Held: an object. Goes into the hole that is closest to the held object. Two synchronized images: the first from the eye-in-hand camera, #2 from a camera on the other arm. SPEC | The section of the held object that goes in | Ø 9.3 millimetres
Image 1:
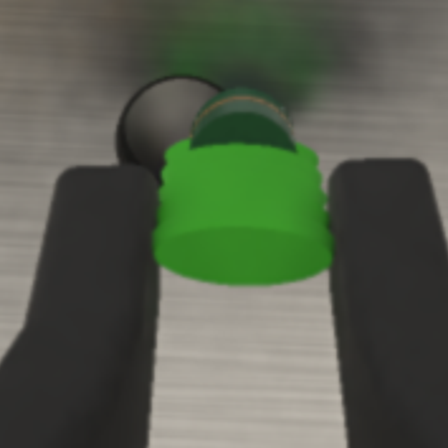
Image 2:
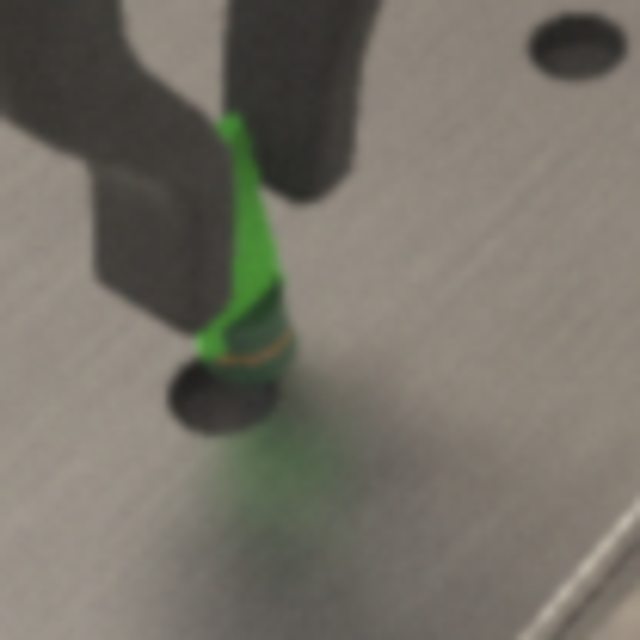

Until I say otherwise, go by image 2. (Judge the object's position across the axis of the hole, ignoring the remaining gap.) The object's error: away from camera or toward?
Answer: Away from the camera.

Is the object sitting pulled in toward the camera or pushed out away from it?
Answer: Pushed out away from the camera, 4 mm.

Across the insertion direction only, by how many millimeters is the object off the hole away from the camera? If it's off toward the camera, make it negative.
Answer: +4 mm

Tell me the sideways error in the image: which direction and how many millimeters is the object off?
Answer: Right, 4 mm

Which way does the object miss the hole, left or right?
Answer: right

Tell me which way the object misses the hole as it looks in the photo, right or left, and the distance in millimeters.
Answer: Right, 4 millimeters

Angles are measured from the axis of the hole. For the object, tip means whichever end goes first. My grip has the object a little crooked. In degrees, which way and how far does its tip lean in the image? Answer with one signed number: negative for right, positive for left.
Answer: -2°

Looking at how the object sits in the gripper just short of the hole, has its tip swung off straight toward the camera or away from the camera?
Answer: Its tip has swung 2° toward the camera.
